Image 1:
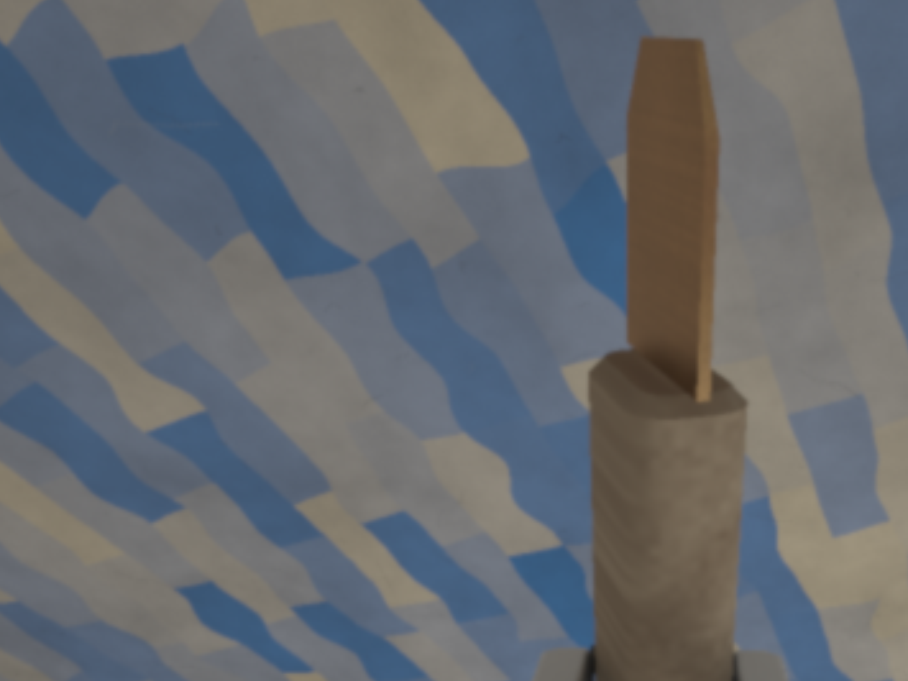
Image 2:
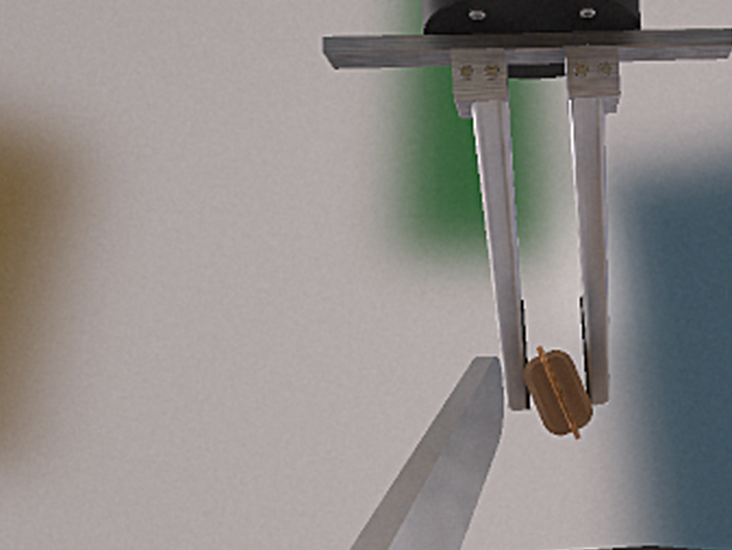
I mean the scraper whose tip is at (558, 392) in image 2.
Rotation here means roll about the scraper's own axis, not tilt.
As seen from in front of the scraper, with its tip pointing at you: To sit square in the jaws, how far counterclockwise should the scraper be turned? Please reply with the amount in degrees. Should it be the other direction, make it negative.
-19

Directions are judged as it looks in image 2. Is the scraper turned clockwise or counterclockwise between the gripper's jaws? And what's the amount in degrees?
counterclockwise, 19 degrees

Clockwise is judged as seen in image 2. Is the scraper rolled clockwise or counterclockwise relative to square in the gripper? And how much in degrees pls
counterclockwise, 19 degrees

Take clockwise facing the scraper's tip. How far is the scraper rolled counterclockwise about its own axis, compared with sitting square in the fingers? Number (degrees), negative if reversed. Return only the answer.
19
